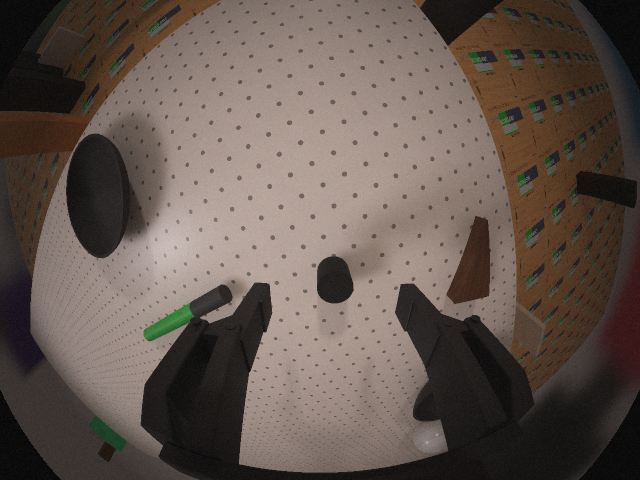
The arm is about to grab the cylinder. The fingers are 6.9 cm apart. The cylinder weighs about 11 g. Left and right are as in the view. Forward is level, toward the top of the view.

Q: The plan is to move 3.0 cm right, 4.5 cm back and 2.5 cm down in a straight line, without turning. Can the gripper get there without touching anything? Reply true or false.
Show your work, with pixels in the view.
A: Path of the gripper's tip: [335, 300] to [372, 331]
Height above the table: 5.5 cm to 2.9 cm
Nothing is in the way.
Answer: true
